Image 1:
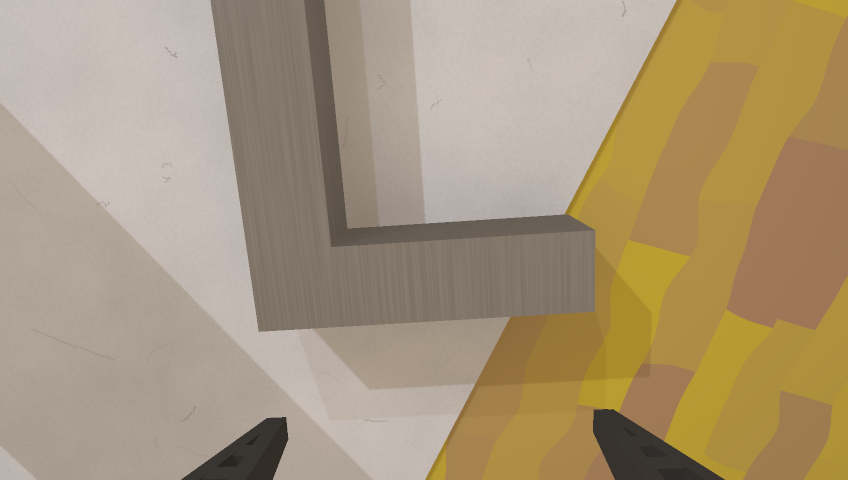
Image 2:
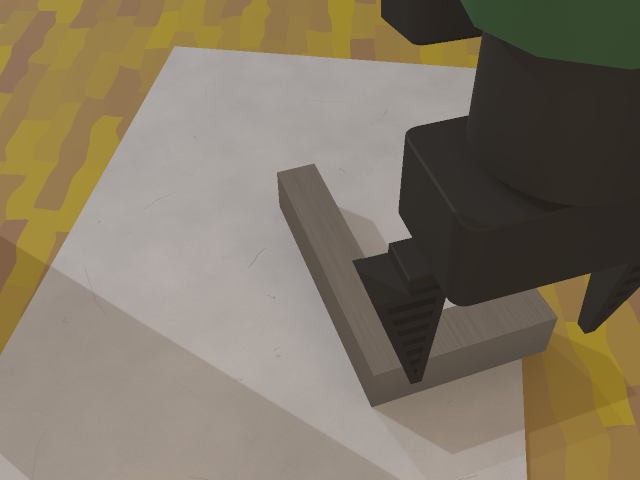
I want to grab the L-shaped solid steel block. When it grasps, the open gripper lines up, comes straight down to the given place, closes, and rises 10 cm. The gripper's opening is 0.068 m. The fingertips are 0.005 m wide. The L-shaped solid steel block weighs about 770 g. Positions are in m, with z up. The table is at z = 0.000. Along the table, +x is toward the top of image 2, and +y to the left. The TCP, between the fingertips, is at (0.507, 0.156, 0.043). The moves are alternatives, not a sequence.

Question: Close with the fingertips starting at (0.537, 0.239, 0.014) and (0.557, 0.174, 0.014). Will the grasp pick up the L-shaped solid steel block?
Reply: Yes

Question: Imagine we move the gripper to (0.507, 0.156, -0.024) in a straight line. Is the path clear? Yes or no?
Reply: No

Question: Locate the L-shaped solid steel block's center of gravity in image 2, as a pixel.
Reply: (381, 292)
